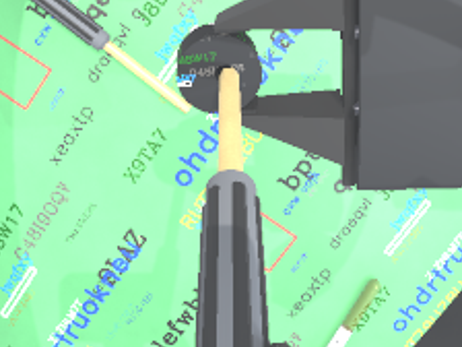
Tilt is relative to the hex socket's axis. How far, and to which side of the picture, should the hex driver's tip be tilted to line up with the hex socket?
4° to the left
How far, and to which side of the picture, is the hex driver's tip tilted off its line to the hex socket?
4° to the right
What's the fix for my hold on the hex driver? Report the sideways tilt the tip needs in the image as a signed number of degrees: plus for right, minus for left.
-4°
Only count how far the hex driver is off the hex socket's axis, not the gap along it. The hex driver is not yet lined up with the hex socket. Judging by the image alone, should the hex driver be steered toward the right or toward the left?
Toward the left
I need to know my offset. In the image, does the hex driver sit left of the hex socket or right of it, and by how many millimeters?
Right of it, 1.9 mm
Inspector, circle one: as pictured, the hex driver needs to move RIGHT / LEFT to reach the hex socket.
Left
